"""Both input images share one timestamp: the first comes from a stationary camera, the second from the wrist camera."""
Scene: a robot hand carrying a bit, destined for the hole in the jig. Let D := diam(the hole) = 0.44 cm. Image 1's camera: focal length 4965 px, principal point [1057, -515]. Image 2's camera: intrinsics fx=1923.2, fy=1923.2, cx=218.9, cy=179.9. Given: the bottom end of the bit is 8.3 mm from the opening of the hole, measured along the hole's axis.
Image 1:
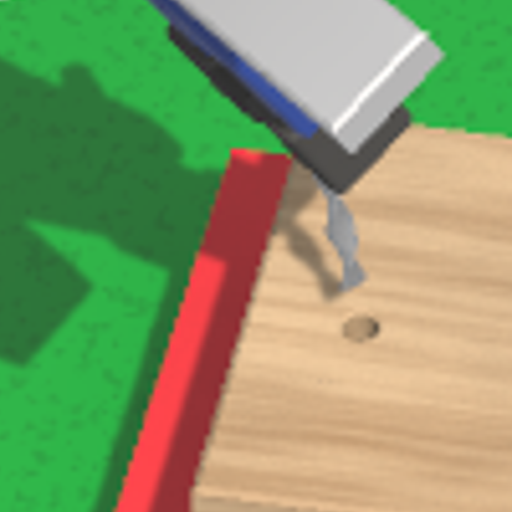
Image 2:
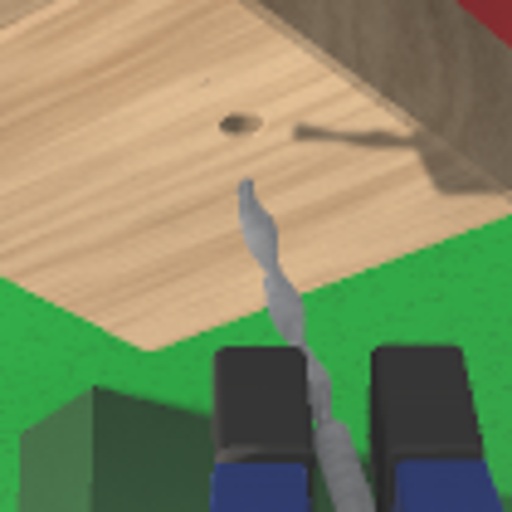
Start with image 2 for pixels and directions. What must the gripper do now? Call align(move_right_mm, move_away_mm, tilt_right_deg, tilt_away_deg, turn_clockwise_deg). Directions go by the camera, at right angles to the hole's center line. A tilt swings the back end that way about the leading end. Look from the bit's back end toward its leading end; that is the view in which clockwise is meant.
align(0.0, 1.1, -15, 2, 0)
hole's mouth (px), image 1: [360, 325]
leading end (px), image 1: [354, 283]
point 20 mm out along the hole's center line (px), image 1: [360, 212]
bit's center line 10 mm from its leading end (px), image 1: [338, 218]
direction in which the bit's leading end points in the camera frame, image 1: [0.12, 0.87, 0.49]
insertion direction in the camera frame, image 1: [-0.09, 0.79, 0.61]
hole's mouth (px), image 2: [243, 127]
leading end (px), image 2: [244, 187]
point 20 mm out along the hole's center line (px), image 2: [247, 291]
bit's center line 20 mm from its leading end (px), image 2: [300, 348]
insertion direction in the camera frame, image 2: [-0.02, -0.85, 0.52]
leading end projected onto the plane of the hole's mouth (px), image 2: [243, 121]
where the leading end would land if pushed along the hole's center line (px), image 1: [353, 330]
